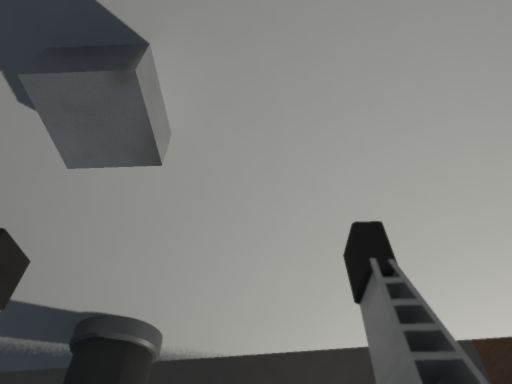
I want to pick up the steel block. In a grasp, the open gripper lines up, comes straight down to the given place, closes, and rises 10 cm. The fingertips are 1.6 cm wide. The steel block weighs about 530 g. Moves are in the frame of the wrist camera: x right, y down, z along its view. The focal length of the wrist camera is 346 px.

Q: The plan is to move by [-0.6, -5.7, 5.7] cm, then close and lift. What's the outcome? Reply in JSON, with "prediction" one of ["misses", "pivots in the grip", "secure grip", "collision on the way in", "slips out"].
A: {"prediction": "collision on the way in"}

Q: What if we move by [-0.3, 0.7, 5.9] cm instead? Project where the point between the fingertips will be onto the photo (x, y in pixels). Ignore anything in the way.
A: [201, 240]

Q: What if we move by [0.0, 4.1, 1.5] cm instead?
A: [191, 347]
